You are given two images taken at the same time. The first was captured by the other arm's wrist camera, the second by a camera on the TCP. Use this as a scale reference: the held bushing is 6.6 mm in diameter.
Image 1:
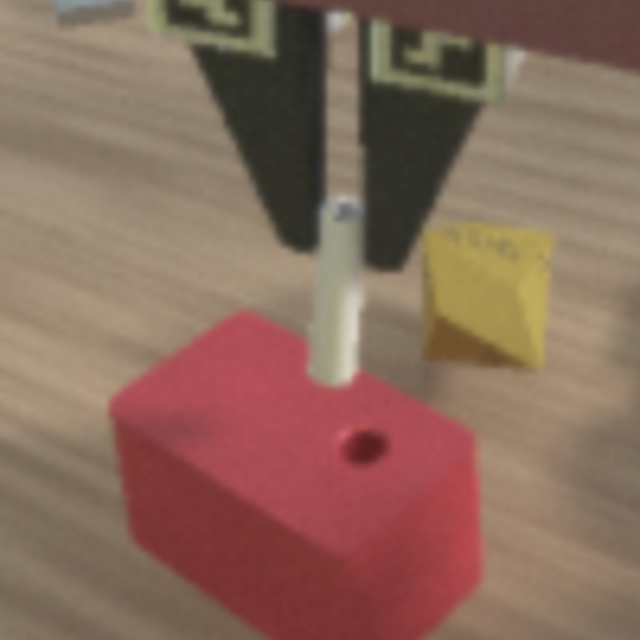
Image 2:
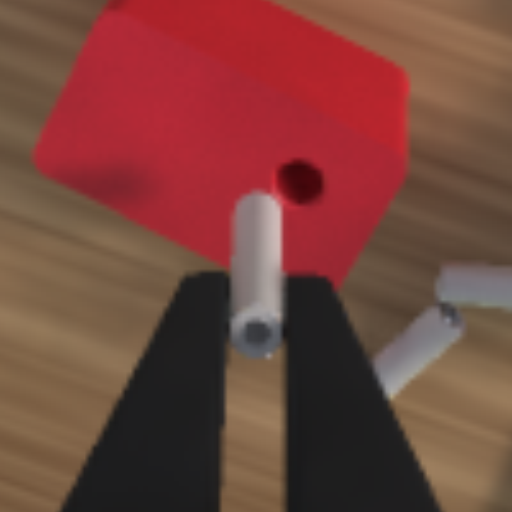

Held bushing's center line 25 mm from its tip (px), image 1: [343, 224]
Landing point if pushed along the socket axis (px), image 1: [336, 431]
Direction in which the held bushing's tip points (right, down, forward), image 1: [-0.07, 0.93, 0.36]
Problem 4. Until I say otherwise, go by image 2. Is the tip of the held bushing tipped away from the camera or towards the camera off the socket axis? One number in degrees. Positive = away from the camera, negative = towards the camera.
7
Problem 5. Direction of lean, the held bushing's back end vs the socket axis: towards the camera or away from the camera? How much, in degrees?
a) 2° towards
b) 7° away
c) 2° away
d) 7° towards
d
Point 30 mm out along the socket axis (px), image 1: [348, 278]
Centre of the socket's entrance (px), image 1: [362, 445]
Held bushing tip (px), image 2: [257, 214]
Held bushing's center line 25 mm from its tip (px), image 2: [256, 320]
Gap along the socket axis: 1.12 cm
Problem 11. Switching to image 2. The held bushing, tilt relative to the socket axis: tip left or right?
Left
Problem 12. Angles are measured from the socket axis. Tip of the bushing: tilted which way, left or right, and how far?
6° to the left
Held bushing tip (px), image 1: [331, 371]
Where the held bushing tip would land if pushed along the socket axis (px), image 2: [267, 170]
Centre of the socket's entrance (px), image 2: [298, 185]
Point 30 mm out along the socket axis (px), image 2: [274, 321]
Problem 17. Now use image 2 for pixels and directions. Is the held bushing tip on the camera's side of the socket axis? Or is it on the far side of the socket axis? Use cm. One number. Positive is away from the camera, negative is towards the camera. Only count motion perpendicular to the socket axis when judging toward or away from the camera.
-0.12
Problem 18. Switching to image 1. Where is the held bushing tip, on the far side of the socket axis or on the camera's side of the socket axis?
Far side
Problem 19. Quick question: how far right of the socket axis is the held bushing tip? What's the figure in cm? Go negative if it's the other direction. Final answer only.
-0.36
